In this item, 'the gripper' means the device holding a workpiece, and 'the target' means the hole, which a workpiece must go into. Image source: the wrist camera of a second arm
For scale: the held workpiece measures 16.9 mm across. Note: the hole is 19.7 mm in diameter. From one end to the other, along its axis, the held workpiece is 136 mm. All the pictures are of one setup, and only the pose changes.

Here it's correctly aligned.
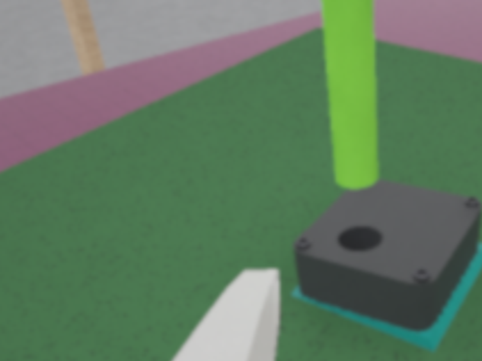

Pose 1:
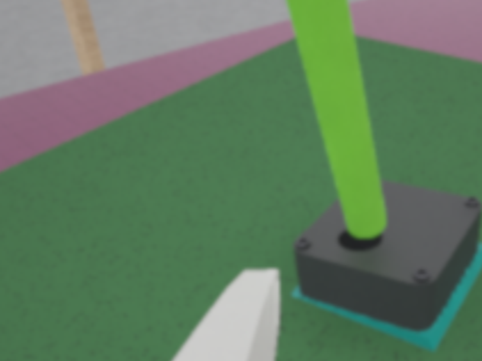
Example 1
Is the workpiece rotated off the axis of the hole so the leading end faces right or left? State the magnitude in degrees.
7° right
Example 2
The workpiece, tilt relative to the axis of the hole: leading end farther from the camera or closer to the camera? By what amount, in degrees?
18° farther
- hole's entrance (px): (360, 238)
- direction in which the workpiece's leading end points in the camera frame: [0.19, 0.54, 0.82]
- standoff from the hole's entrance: 0.72 cm

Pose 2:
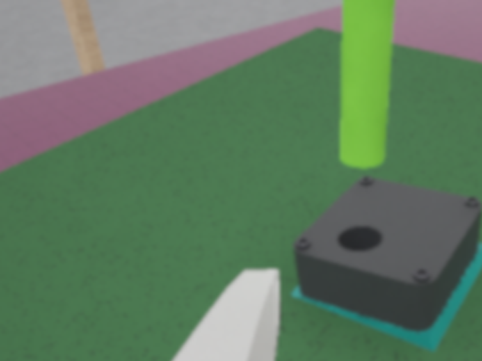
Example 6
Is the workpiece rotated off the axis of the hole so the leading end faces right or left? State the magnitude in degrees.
5° left
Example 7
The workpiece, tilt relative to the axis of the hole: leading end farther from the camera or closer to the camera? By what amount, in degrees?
1° closer
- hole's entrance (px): (360, 238)
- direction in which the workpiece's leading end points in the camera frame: [-0.01, 0.79, 0.62]
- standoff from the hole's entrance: 3.91 cm
